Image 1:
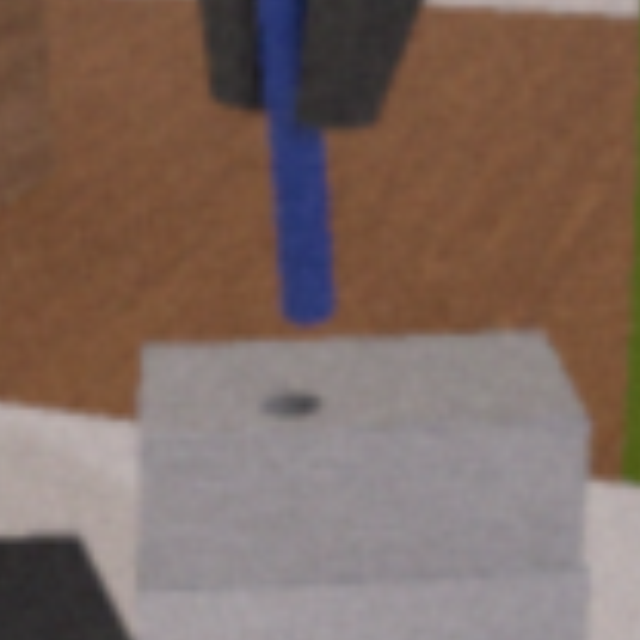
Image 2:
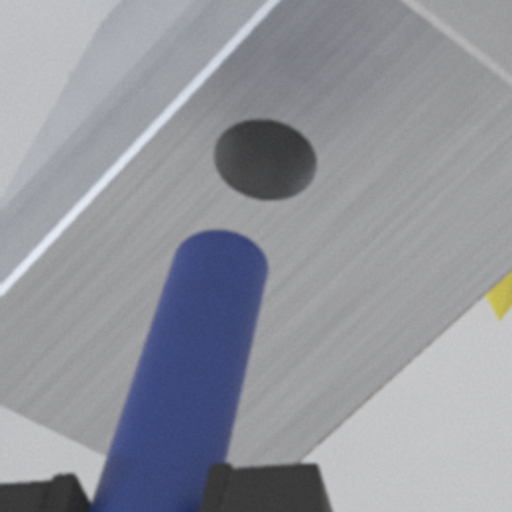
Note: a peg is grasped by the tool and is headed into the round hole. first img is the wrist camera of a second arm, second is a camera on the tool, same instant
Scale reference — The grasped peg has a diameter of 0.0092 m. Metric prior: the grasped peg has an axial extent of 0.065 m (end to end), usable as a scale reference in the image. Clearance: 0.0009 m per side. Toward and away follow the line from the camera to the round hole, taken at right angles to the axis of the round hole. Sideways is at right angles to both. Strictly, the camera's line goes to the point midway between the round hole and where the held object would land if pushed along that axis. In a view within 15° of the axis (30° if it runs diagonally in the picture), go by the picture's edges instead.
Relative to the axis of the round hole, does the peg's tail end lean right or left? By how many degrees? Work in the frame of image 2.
1° right
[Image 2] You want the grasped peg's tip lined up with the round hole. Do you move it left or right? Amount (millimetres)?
1.3 mm right
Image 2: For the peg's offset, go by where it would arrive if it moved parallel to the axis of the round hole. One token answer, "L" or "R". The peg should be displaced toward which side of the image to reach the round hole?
R
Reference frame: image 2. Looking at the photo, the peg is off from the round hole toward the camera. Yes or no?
No
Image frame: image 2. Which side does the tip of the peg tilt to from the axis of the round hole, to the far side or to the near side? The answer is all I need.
far side
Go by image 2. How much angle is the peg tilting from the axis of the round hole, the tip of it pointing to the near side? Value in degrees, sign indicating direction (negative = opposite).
-3
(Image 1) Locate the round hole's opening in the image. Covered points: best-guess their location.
(291, 404)
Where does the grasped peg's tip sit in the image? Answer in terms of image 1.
(308, 318)
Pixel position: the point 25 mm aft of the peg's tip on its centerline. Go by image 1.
(299, 178)
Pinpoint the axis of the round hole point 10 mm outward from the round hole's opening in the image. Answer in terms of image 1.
(291, 351)
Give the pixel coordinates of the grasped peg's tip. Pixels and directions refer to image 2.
(222, 261)
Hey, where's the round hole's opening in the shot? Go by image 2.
(265, 160)
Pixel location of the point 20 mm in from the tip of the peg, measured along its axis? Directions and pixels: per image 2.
(188, 384)
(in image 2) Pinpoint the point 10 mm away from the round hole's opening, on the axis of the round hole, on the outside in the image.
(251, 210)
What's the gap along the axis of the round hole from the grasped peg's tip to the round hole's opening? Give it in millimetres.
16.0 mm
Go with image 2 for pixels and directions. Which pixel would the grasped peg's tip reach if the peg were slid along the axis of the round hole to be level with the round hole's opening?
(248, 176)
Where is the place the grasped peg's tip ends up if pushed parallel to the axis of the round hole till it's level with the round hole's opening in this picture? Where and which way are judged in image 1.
(309, 404)
